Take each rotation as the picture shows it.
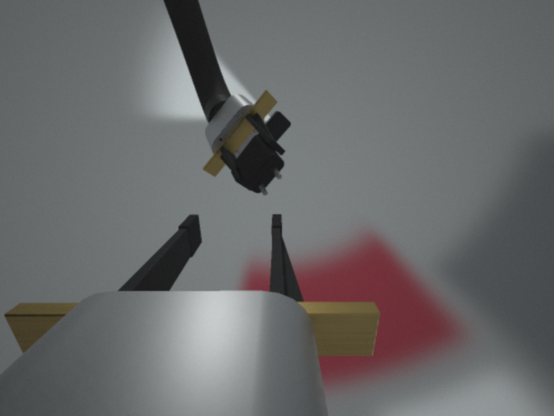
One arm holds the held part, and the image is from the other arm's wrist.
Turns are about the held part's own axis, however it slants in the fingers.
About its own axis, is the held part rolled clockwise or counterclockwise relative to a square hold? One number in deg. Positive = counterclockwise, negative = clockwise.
4
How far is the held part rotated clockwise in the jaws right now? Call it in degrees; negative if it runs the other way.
-4
